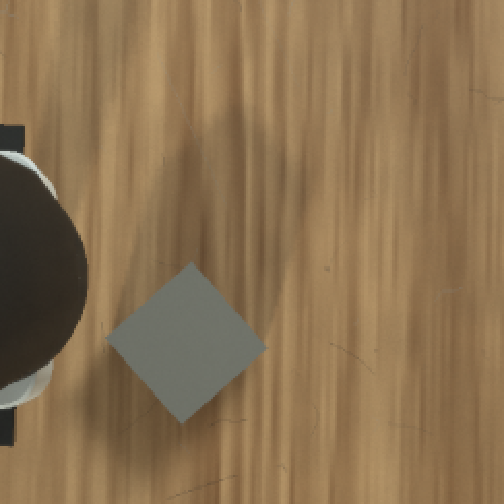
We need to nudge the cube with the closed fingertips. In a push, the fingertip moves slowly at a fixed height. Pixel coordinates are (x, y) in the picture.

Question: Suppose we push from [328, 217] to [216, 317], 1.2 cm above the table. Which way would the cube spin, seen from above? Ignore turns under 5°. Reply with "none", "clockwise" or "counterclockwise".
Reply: none
